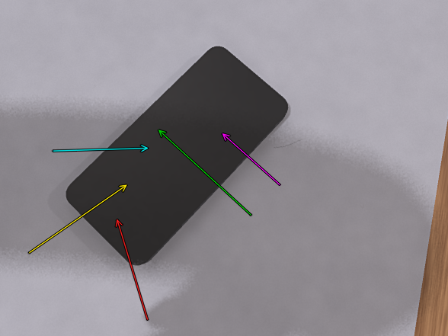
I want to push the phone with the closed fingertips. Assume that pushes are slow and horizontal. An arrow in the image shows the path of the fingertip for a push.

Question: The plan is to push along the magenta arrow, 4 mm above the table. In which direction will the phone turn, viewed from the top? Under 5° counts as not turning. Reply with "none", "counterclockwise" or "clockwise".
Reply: counterclockwise
